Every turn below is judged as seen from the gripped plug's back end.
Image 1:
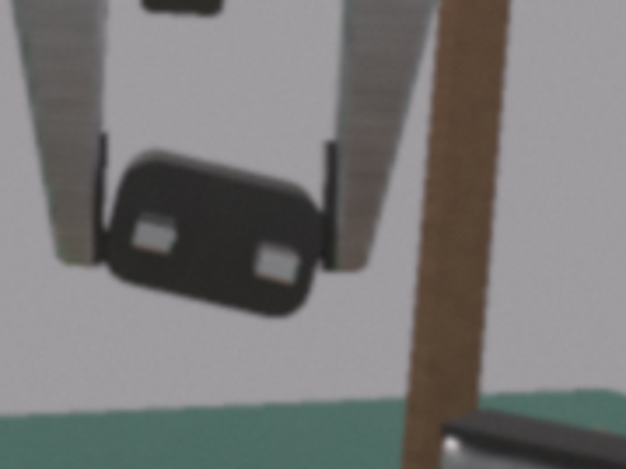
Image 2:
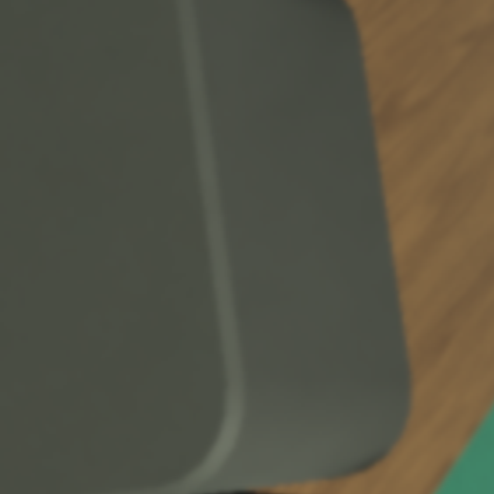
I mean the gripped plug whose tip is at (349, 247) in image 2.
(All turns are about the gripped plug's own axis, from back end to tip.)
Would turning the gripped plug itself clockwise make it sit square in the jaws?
yes

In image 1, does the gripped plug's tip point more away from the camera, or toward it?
toward

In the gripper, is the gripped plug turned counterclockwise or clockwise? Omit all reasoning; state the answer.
counterclockwise
